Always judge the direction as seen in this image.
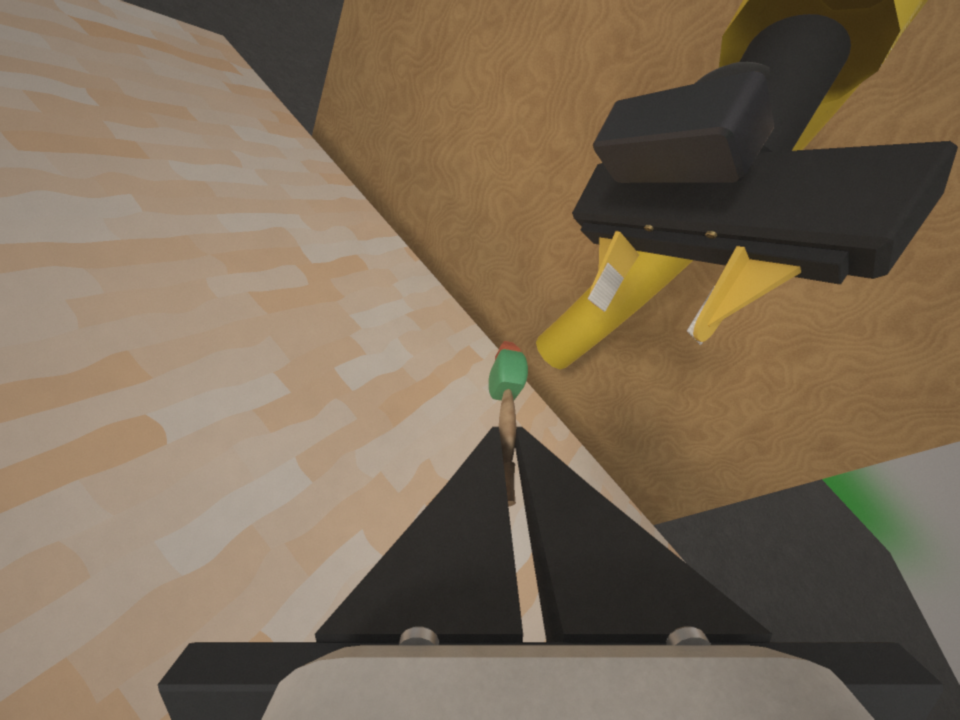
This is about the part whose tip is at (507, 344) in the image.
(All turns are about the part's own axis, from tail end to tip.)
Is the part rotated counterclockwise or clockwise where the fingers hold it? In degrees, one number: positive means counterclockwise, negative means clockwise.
-14
